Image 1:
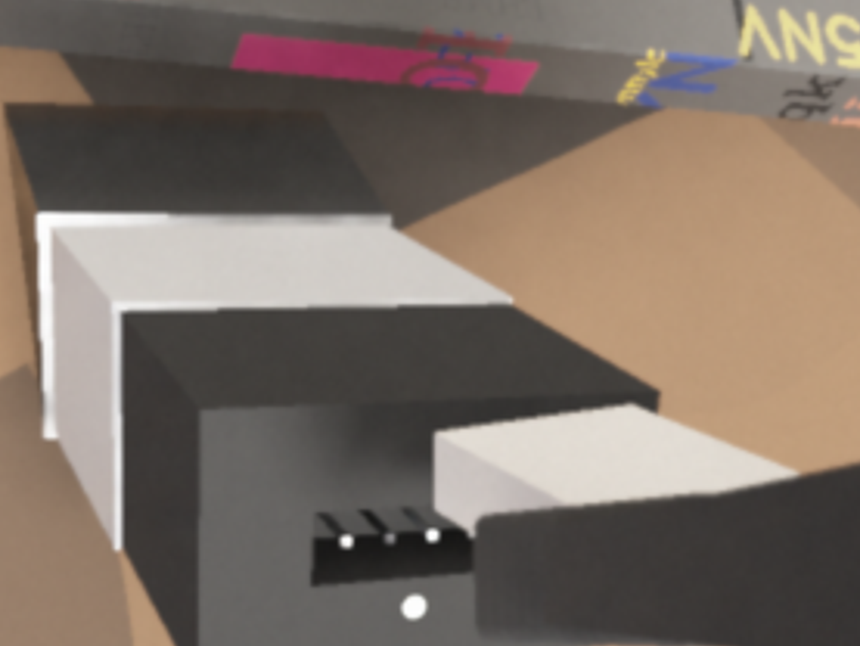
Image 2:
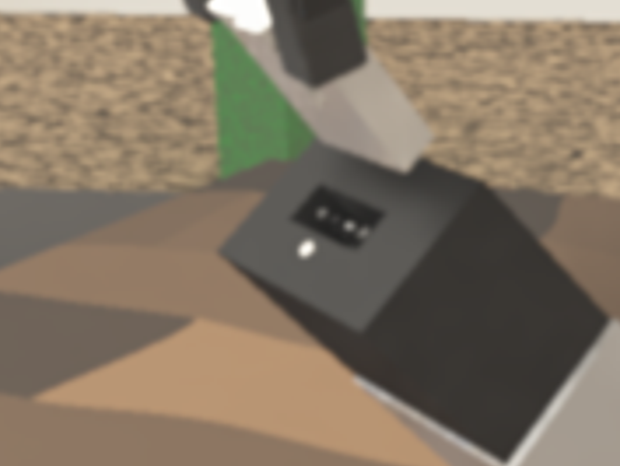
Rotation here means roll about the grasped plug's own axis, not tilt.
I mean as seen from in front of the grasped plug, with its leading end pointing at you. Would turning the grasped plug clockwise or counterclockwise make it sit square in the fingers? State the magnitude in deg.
counterclockwise, 8°
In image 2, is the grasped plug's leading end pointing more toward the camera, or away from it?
away
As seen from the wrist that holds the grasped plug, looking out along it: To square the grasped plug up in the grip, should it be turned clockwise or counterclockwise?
clockwise
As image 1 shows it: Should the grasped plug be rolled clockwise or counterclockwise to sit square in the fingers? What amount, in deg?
clockwise, 8°
